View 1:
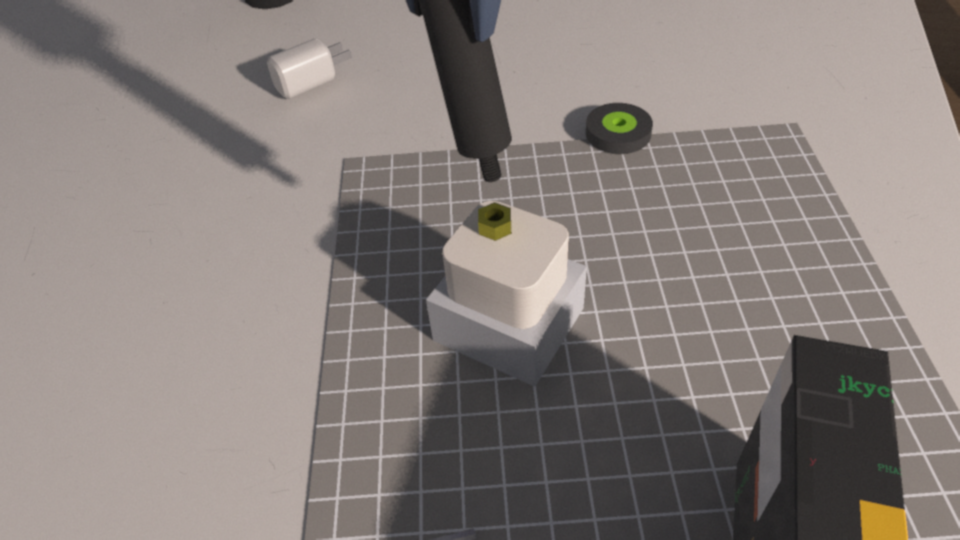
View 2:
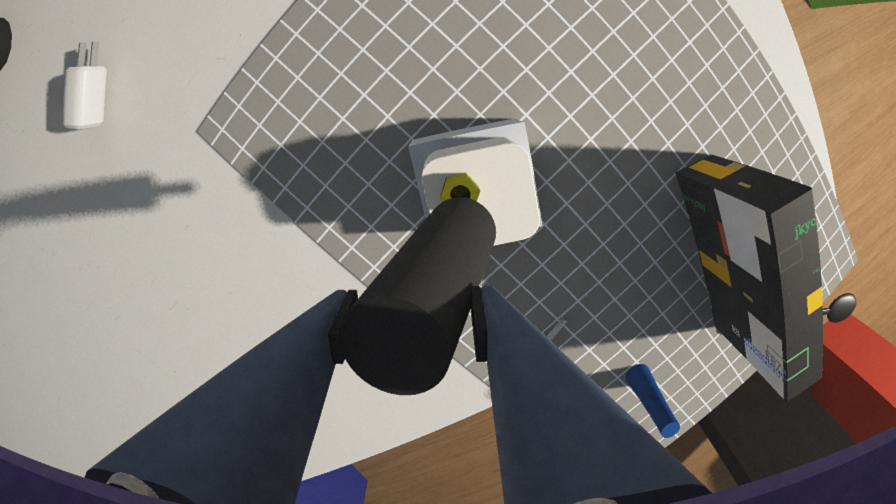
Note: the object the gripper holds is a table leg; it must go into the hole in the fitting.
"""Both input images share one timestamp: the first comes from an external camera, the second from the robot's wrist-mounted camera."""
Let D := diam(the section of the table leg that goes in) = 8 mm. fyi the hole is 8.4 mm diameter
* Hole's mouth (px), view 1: (494, 214)
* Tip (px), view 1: (492, 177)
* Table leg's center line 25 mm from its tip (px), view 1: (479, 123)
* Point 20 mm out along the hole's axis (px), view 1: (492, 180)
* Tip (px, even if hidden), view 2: (469, 217)
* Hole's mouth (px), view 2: (460, 195)
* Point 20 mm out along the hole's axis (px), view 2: (462, 207)
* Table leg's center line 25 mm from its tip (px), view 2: (456, 239)
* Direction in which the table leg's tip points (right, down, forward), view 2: [0.20, -0.34, 0.92]
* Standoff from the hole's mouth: 25 mm
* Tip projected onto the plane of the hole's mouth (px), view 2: (466, 201)
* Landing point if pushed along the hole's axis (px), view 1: (495, 220)

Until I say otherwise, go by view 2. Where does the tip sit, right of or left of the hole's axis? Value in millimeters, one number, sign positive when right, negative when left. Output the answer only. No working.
2

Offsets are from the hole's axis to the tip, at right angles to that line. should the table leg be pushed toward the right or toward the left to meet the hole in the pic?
toward the left

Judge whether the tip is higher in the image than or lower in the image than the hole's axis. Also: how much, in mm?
2 mm lower

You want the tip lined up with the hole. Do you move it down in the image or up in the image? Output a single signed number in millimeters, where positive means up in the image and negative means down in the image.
2

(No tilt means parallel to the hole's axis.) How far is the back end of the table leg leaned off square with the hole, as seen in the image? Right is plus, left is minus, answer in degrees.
-12°

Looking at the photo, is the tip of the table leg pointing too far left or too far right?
It's pointing too far right.
